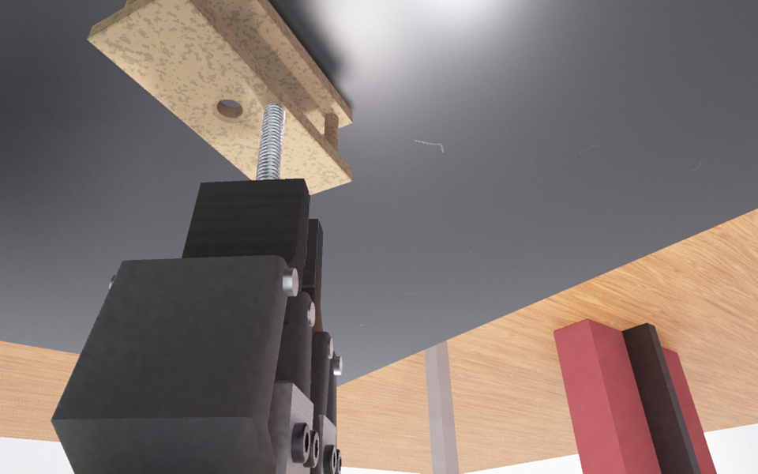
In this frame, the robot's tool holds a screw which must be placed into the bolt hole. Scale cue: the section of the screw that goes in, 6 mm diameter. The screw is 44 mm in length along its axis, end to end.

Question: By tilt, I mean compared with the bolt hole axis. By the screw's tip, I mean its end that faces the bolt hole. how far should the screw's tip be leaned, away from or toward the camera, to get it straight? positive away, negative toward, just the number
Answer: -8°

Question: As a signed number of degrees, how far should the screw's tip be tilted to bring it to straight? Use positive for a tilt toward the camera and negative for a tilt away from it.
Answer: +8°

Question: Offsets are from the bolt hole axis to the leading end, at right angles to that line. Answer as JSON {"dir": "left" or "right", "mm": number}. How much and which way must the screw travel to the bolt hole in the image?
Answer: {"dir": "left", "mm": 12.1}

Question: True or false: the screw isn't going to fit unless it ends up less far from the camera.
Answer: False

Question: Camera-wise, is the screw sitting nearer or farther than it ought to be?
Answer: nearer
